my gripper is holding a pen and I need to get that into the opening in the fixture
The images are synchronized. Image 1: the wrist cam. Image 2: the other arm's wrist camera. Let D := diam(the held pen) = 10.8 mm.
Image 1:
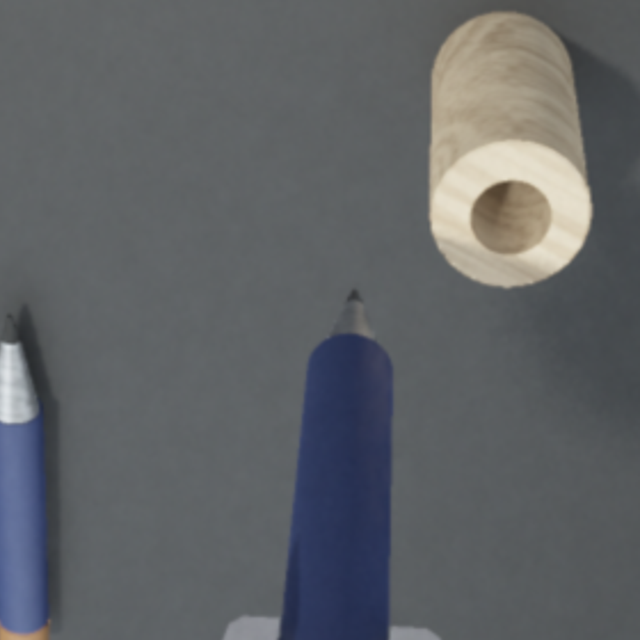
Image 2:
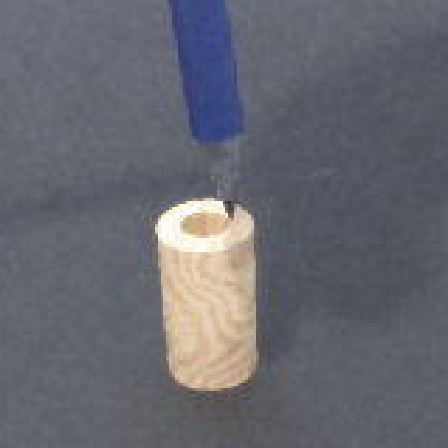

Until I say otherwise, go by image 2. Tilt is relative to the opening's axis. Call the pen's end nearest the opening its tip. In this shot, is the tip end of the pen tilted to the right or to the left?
It's tilted to the right.
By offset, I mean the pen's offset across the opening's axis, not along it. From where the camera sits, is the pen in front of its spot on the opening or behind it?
in front
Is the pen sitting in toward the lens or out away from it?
in
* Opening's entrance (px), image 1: (510, 218)
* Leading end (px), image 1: (354, 293)
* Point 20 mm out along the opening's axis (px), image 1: (516, 298)
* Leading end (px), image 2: (231, 218)
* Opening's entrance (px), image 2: (204, 224)
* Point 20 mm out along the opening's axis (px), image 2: (200, 147)
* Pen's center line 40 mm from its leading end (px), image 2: (203, 36)
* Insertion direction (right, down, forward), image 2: [0.00, 0.86, 0.50]
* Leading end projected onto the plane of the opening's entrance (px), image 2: (233, 274)
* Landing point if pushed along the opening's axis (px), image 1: (358, 237)
